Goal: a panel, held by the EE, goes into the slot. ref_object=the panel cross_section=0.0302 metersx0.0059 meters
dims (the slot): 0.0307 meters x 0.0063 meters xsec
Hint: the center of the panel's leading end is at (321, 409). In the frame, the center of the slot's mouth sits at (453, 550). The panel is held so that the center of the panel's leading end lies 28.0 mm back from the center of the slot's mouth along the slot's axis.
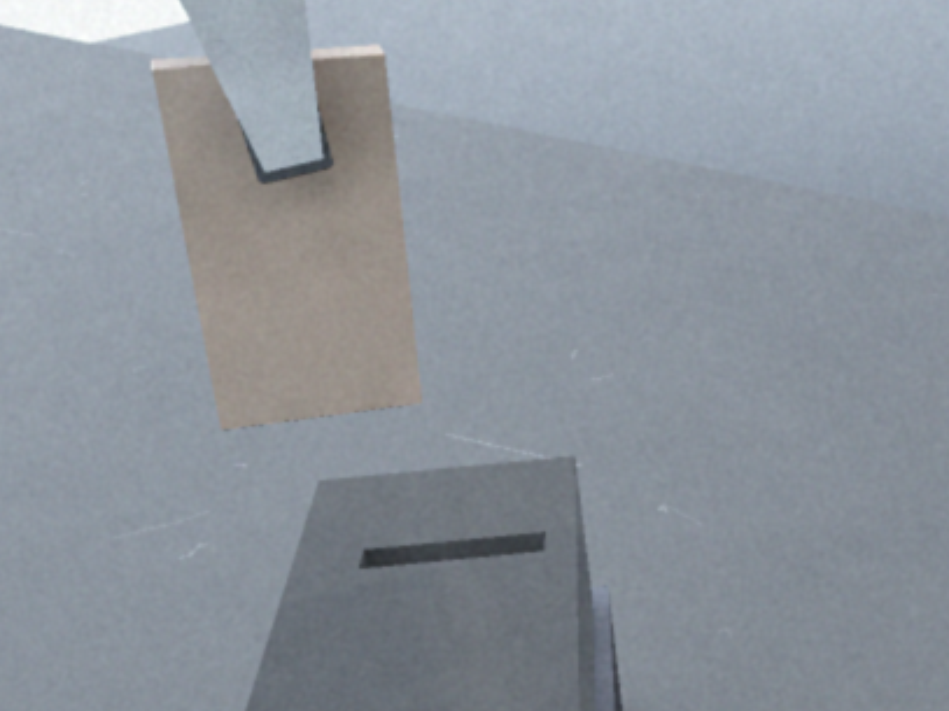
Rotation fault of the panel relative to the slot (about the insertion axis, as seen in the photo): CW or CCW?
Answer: CCW
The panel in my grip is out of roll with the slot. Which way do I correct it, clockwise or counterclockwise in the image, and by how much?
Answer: Clockwise, by 14.4°.
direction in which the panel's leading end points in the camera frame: [0.00, 0.86, 0.52]
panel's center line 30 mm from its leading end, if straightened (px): (278, 220)
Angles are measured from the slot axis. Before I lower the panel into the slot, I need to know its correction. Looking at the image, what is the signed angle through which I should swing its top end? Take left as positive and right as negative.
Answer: 4.0°
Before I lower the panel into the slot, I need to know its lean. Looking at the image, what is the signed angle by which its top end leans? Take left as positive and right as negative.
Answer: -4.0°
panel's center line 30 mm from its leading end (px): (293, 219)
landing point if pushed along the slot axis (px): (356, 562)
